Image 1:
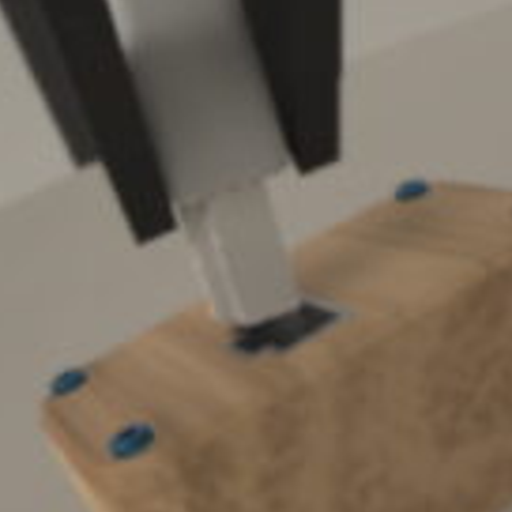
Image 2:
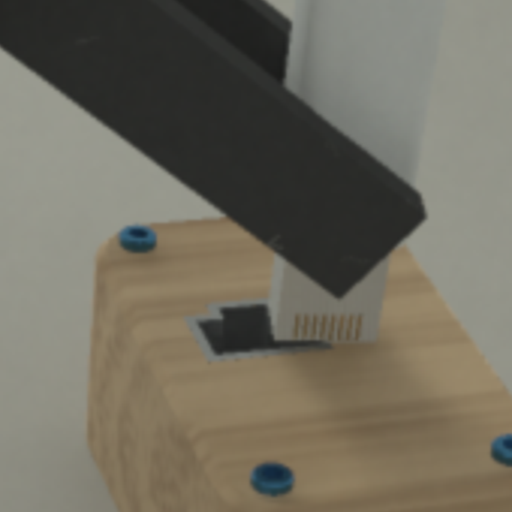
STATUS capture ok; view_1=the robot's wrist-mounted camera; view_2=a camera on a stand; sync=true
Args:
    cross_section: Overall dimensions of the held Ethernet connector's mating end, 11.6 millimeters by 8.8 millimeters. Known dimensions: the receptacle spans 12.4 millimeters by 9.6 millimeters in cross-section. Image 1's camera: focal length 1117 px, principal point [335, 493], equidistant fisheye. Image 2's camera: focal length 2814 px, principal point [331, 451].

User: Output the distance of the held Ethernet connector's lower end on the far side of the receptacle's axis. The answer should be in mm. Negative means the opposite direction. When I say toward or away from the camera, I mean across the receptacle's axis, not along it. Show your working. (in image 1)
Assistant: Image 1: leading end at [263, 305], receptacle at [288, 323]
Image 2: leading end at [321, 324], receptacle at [258, 333]
Let g be the gap along the axis, d the offset away from image 1's camera, and s the offset to the right in image 1
s ≈ -1.7 mm
In image 1 it looks 2.9 mm out along the axis: 0.94 g + 0.33 d = 2.9
In image 2 it looks 7.1 mm across the axis (right is positive): 1.0 d + 0.06 s = 7.1
Solving: g = 0.6 mm, d = 7.2 mm
Final answer: 7.2

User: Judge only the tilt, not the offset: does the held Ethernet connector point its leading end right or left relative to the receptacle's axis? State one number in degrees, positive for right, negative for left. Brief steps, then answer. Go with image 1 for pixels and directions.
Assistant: Leading end at [263, 305]
30 mm back along its center line: [183, 50]
If it were straight, that would be at [153, 62]
The difference has a component of 32.4 px right
At about 9.53 px/mm, that's 32.4 / 9.53 = 3.4 mm
Its back end leans asin(3.4 / 30) = 7° that way, so its leading end points left
Final answer: -7

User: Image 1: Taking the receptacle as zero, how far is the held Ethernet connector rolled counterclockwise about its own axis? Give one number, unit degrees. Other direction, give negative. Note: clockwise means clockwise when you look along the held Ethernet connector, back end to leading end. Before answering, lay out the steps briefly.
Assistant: Across its leading end, its midline runs from [226, 318] to [299, 293]
Matched to the receptacle, that would run from [228, 320] to [297, 291]
So it's rolled about 12° clockwise
Final answer: -12

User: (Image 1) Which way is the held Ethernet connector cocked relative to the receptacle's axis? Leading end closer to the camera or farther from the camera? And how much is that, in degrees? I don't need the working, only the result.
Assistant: 1° closer
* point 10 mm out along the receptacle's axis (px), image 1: [251, 240]
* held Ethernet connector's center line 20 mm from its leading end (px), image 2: [343, 179]
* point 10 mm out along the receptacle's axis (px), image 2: [265, 255]
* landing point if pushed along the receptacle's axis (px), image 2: [321, 328]
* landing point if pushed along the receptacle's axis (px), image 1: [265, 310]

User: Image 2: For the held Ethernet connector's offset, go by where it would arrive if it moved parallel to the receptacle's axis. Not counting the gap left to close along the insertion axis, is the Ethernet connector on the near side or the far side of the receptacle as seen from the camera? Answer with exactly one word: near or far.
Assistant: far
